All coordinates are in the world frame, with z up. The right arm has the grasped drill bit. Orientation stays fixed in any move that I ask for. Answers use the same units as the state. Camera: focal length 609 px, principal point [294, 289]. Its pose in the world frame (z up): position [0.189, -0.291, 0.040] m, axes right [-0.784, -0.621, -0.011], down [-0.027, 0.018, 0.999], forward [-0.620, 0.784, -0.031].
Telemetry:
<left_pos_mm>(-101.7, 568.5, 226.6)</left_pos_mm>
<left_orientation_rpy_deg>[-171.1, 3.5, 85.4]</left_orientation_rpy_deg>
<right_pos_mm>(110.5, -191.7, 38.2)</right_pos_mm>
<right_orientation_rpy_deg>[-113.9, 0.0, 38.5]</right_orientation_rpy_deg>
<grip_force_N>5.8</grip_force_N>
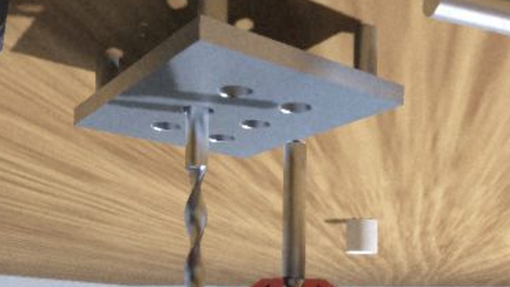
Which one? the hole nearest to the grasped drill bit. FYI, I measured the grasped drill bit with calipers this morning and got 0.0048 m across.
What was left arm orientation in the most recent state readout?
[-171.1, 3.5, 85.4]
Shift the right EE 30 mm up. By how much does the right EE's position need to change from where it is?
(0.0, 0.0, 30.0)
